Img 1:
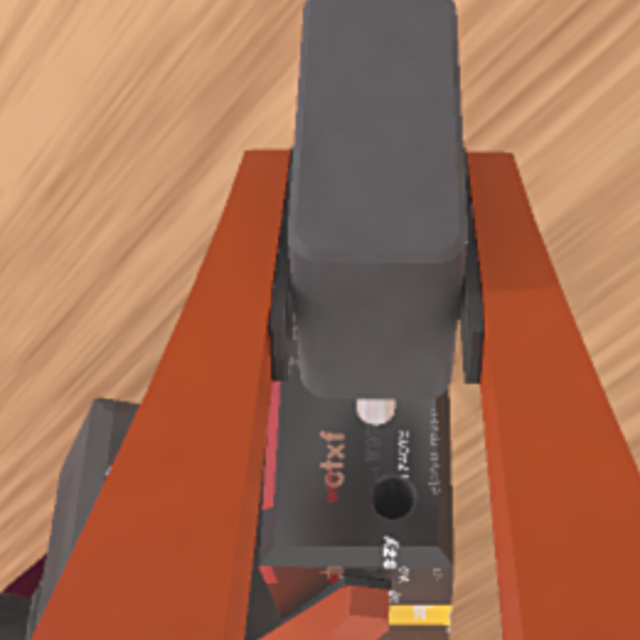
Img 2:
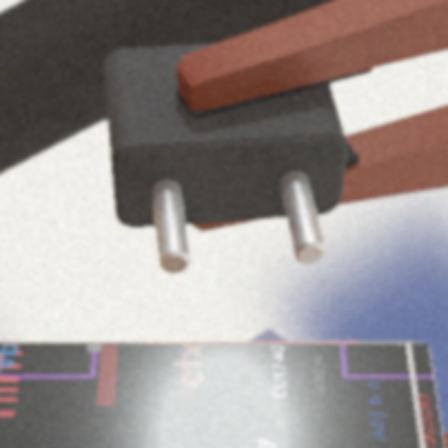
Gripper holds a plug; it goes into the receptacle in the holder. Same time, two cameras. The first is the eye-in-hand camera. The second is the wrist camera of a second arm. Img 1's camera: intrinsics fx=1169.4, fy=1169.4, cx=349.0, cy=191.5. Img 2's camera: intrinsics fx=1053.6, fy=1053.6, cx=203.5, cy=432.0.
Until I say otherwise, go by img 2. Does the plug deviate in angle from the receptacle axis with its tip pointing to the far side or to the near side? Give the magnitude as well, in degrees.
near side, 2°
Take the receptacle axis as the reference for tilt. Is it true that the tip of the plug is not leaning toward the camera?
No
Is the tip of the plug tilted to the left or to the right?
The tip is tilted to the right.
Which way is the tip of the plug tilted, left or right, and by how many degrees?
Right, 6 degrees
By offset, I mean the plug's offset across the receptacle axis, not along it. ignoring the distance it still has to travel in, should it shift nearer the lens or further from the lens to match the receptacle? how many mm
further from the lens, 1.4 mm
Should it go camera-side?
No.
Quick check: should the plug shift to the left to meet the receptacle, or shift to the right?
It should shift to the right.
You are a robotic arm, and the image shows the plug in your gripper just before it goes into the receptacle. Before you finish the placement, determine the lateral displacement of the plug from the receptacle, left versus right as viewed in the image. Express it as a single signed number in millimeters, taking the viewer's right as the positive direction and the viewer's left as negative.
-1.2 mm
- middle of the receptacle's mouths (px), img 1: (392, 430)
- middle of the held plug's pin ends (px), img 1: (376, 338)
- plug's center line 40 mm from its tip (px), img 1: (378, 115)
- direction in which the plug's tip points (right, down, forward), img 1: [0.01, 0.62, 0.78]
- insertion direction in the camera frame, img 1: [0.05, 0.54, 0.84]
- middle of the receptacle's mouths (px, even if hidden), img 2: (257, 421)
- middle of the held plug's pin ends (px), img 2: (243, 260)
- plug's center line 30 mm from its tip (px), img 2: (219, 126)
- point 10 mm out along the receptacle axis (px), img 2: (255, 359)
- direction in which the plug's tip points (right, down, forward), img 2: [0.10, 0.79, -0.60]
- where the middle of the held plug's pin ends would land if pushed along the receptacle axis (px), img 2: (247, 415)
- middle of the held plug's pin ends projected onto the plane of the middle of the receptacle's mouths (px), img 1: (383, 422)
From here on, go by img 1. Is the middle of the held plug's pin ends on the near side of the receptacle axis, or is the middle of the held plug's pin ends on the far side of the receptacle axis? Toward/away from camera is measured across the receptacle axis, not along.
far side
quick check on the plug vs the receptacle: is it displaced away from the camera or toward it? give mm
away from the camera, 1.3 mm
